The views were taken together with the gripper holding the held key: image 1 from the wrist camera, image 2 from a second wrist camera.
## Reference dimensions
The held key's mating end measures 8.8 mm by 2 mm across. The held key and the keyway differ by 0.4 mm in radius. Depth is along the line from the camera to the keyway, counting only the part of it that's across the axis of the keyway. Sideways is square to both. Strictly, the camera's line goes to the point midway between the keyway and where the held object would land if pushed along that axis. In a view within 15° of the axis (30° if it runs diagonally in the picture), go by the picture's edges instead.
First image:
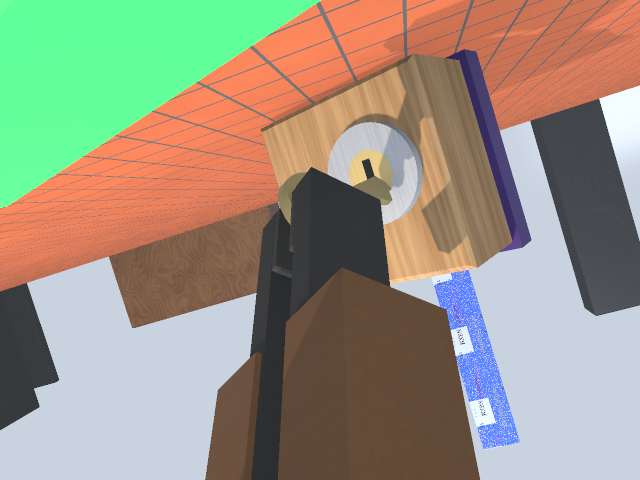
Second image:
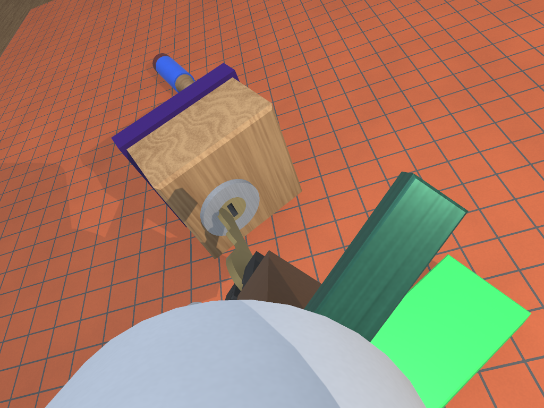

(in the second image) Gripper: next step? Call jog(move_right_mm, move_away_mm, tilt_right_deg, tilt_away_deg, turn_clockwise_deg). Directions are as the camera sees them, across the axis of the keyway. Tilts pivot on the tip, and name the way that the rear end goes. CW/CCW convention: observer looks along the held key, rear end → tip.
jog(3.7, 5.5, 10, 6, 25)
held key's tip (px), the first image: (386, 187)
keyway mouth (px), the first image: (370, 175)
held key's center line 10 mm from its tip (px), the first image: (375, 193)
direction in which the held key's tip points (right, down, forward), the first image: [0.41, -0.25, 0.88]
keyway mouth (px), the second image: (232, 210)
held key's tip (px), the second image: (222, 210)
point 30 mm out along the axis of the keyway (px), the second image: (267, 249)
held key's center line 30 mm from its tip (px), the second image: (243, 254)
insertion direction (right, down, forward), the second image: [-0.57, -0.55, 0.62]
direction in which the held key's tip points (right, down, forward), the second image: [-0.39, -0.60, 0.70]
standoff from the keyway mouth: 0.5 mm
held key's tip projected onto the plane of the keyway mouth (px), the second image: (221, 209)
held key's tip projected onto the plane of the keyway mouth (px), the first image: (387, 187)
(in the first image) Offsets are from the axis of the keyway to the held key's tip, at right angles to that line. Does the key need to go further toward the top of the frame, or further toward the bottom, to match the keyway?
Further toward the top
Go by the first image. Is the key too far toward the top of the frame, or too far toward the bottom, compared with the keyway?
Too far toward the bottom
